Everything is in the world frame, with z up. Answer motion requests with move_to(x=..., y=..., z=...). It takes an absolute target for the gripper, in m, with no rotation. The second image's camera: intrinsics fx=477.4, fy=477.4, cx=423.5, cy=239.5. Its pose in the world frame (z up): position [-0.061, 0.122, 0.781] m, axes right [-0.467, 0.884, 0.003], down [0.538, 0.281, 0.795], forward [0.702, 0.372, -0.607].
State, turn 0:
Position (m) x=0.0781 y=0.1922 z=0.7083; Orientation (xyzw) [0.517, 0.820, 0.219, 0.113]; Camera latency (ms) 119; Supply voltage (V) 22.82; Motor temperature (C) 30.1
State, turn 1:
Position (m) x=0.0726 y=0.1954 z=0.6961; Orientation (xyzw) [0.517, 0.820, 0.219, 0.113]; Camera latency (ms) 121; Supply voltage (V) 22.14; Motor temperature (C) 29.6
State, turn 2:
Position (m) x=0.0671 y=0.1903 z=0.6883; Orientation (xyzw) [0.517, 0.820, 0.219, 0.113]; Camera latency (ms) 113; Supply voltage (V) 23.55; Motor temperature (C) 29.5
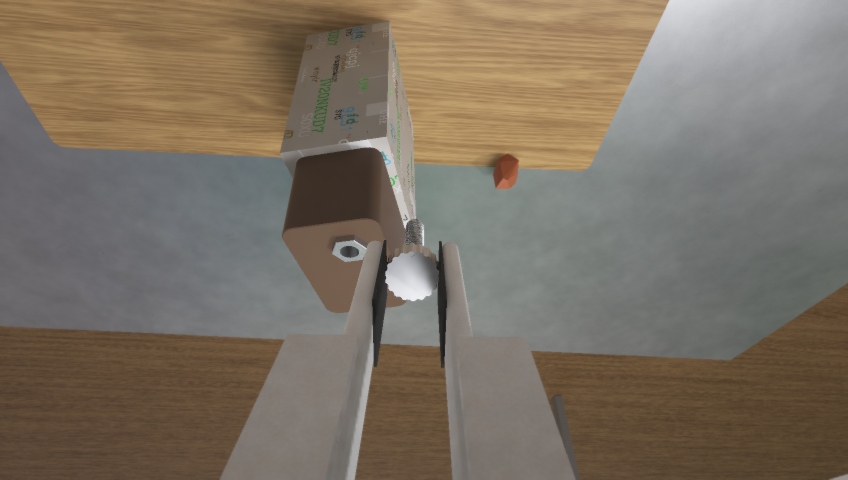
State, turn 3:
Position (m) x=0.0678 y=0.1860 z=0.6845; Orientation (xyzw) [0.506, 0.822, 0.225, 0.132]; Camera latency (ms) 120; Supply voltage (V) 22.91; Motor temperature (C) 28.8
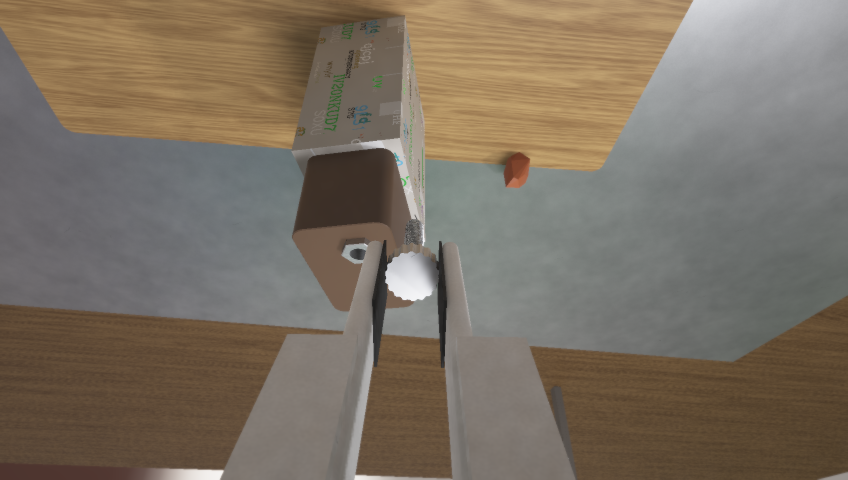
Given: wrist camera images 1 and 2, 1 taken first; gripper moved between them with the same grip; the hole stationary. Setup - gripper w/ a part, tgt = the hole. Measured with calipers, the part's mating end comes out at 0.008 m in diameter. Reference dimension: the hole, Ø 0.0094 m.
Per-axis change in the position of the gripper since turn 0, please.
x=-0.0103 y=-0.0062 z=-0.0238
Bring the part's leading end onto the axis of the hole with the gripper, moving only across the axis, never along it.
move_to(x=0.1011, y=0.1730, z=0.6845)
